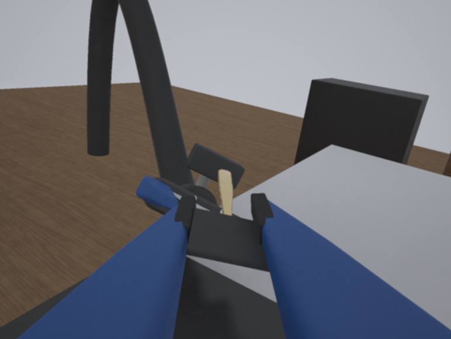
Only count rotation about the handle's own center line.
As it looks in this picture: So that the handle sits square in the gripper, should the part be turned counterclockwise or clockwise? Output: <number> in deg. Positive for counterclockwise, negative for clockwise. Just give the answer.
16
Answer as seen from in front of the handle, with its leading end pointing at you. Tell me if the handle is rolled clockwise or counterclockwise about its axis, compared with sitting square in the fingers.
counterclockwise
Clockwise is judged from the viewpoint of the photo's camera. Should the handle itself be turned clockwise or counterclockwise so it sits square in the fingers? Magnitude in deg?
16° counterclockwise
